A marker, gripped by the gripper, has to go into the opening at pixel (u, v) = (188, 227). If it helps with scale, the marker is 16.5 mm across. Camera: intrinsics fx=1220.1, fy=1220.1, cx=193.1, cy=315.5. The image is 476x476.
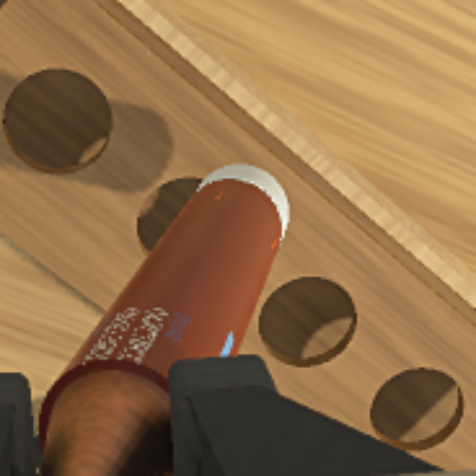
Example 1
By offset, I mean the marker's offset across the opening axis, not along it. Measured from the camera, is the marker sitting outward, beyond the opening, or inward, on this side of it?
Inward
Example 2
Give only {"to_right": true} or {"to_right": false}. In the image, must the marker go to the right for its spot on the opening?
{"to_right": false}
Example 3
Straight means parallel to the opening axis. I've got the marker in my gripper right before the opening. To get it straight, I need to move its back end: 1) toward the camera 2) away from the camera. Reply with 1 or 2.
2
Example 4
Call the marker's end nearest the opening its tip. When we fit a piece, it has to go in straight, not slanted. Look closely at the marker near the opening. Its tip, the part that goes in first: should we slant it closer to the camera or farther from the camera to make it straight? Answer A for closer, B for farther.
A
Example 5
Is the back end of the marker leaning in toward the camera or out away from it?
toward
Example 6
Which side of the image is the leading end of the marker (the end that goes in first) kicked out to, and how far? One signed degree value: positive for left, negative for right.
-12°
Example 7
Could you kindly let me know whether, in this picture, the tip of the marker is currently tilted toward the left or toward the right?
The tip is tilted toward the right.
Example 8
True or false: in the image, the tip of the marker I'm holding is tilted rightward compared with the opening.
True
